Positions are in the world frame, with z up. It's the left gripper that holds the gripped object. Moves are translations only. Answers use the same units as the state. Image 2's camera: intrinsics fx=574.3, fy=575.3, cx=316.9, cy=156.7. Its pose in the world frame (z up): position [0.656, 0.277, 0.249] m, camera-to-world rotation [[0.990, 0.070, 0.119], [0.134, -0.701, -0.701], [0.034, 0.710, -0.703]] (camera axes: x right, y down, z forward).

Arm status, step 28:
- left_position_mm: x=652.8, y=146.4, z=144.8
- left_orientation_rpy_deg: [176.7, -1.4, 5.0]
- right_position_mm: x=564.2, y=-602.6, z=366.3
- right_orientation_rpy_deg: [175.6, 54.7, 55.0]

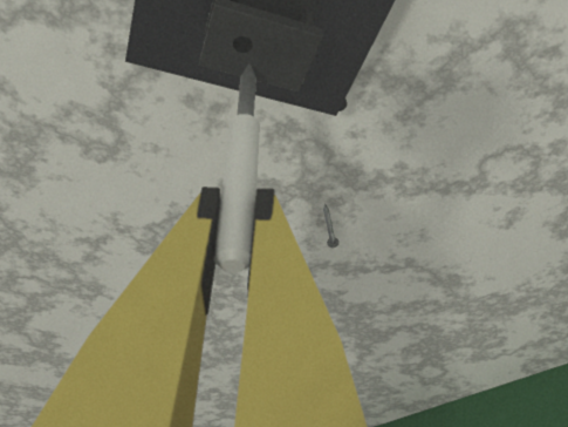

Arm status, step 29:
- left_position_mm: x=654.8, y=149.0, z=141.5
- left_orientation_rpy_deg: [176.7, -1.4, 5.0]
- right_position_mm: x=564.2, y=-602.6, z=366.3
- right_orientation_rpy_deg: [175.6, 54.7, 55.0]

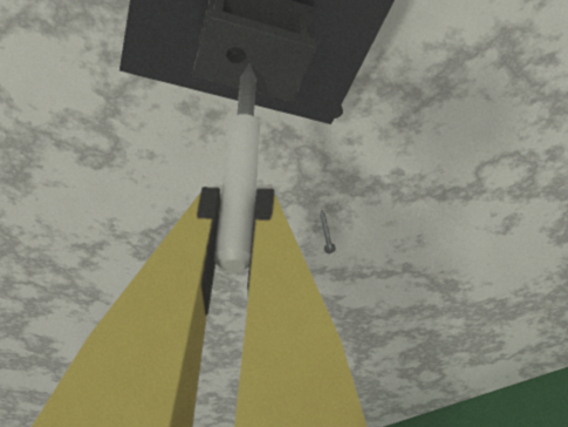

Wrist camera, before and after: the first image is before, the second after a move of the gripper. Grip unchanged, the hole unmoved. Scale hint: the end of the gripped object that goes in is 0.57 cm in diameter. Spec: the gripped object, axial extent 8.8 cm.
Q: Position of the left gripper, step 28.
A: x=652.8, y=146.4, z=144.8
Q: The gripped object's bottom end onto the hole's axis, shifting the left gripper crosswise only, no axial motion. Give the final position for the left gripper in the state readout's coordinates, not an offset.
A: x=649.8, y=152.4, z=141.5
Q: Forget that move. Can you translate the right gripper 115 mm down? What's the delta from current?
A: x=0.0, y=0.0, z=-115.0
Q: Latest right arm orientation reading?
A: [175.6, 54.7, 55.0]
